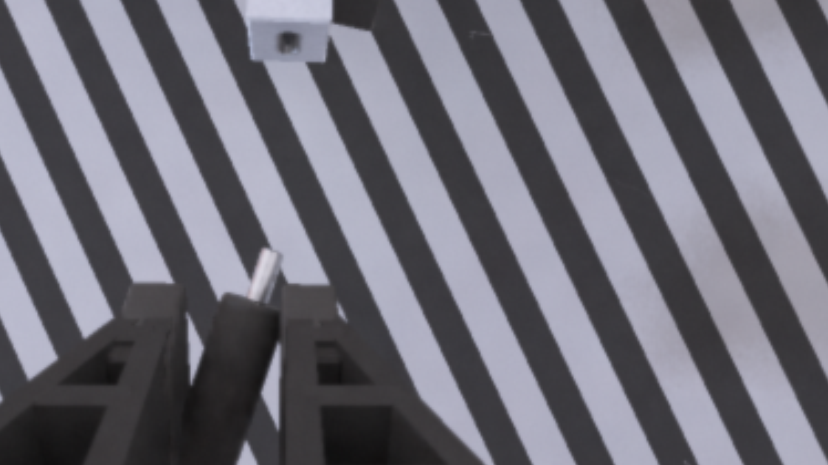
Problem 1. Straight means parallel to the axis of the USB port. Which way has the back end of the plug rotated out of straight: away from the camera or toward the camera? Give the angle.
Away from the camera, 4°

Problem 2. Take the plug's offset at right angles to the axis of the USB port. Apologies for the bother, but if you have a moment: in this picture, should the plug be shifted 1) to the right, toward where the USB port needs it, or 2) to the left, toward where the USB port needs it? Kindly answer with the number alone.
1

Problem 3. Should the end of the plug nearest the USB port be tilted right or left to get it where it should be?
left
